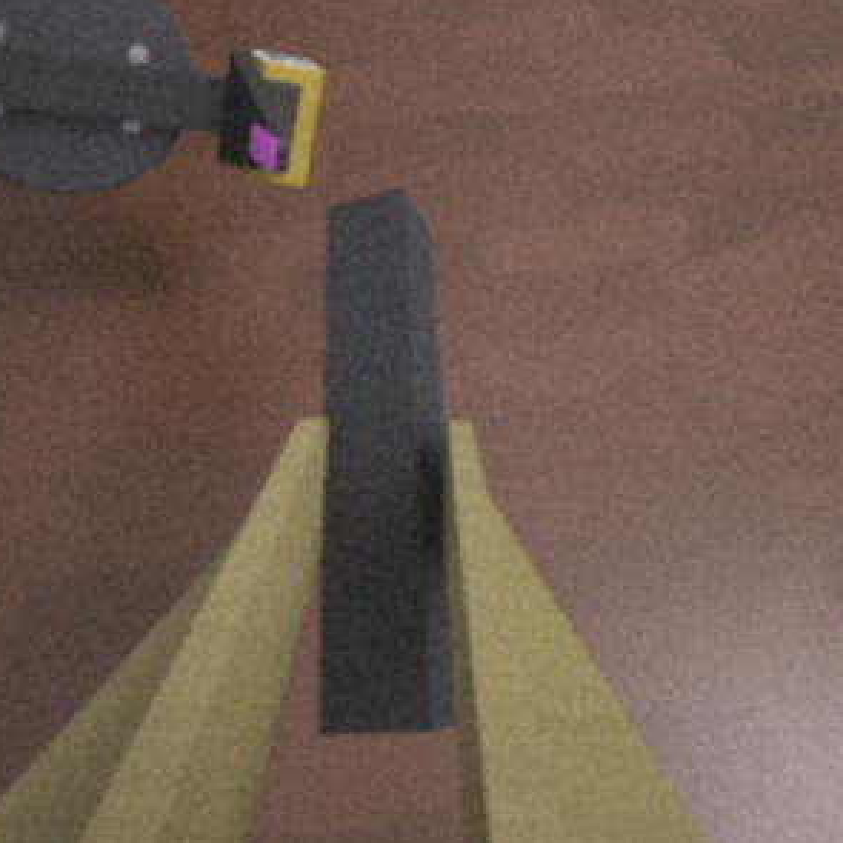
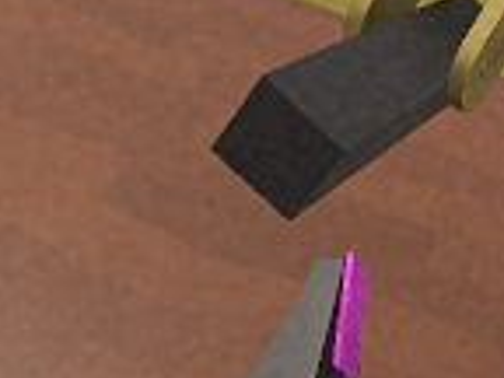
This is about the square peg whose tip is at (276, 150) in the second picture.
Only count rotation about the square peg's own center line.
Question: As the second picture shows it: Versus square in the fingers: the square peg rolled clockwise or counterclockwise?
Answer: Clockwise
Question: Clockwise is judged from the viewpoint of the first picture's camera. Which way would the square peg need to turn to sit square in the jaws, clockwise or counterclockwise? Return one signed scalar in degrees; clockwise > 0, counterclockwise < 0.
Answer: +20
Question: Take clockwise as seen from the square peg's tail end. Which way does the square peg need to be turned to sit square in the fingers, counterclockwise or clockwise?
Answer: Clockwise
